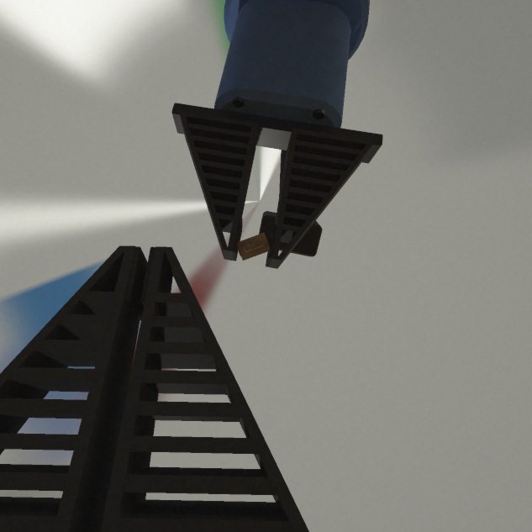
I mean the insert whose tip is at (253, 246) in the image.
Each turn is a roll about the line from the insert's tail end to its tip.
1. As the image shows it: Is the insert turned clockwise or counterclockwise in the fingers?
Counterclockwise
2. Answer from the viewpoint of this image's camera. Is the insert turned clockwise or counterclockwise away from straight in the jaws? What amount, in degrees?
Counterclockwise, 30 degrees
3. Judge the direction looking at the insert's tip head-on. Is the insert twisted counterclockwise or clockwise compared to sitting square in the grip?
Counterclockwise
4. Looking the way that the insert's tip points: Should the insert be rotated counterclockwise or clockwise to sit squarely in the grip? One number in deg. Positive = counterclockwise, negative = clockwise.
30
